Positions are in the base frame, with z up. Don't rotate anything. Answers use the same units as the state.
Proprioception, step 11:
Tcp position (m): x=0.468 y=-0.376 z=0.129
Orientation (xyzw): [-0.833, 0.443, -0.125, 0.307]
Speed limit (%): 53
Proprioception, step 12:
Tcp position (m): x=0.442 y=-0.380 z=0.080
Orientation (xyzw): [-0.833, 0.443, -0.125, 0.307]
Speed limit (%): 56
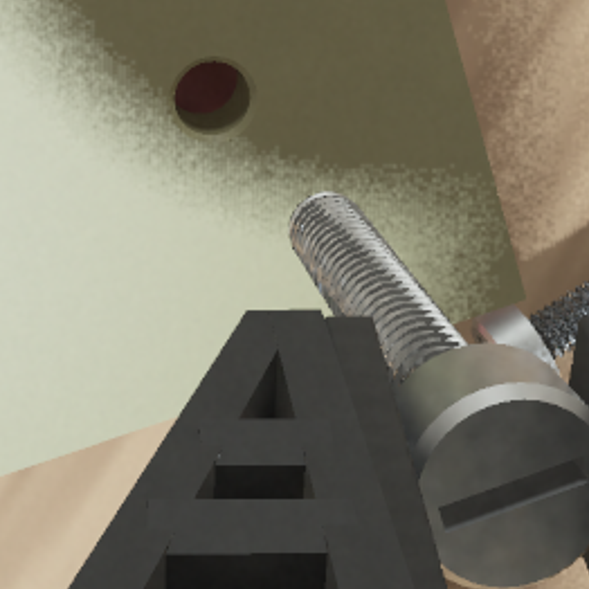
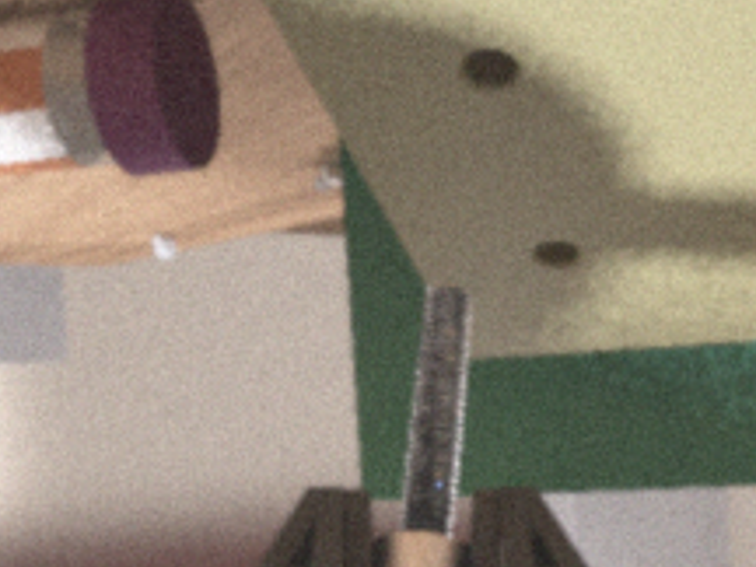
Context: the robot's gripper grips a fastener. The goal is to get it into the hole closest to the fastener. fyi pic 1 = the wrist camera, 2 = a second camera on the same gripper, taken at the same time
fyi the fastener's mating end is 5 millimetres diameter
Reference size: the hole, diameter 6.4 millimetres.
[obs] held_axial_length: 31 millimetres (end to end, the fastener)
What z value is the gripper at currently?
0.080
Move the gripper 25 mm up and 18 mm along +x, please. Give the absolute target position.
x=0.460 y=-0.380 z=0.105
